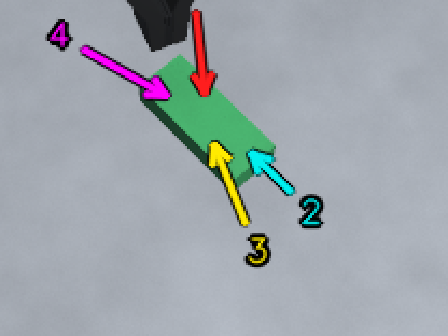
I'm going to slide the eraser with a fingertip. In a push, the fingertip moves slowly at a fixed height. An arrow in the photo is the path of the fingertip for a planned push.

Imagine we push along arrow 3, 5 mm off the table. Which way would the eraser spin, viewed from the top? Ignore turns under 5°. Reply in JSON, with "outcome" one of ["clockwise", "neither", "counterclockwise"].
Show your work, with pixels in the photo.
The push goes from (245, 222) to (214, 145).
In the photo, it goes mostly up.
The center of mass is at (206, 122).
The push's line passes through the center of mass.
Pushing up, through the center of mass, slides it with almost no turn.
Answer: {"outcome": "neither"}
